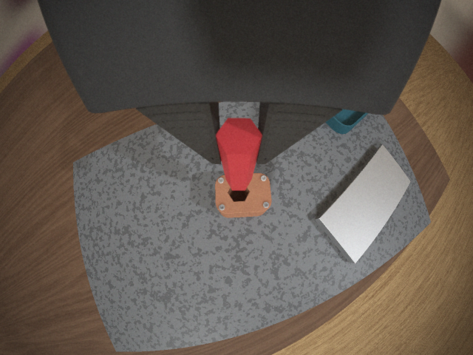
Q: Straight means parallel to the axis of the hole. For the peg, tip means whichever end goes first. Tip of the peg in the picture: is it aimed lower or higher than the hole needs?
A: higher
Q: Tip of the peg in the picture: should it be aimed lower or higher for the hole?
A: lower
